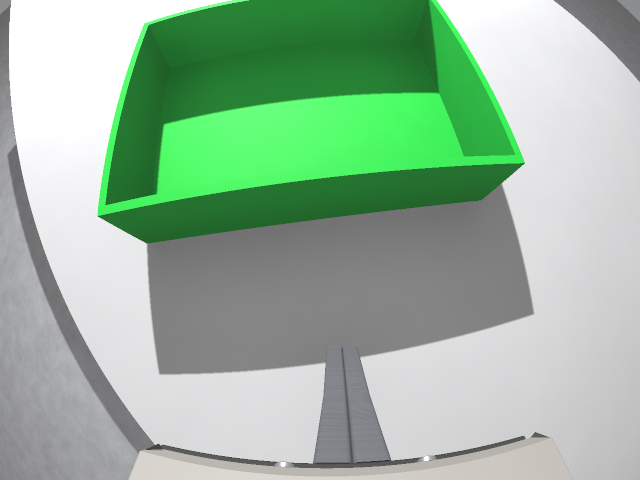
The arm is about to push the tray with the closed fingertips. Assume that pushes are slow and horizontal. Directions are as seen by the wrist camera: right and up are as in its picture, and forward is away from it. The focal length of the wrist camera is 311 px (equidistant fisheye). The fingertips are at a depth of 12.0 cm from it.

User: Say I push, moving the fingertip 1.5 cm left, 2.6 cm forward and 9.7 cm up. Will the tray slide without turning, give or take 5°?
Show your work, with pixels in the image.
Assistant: The push goes from [341, 353] to [306, 134].
In the image, it goes mostly up.
The center of mass is at [301, 97].
The push's line passes through the center of mass.
Pushing up, through the center of mass, slides it with almost no turn.
Answer: Yes
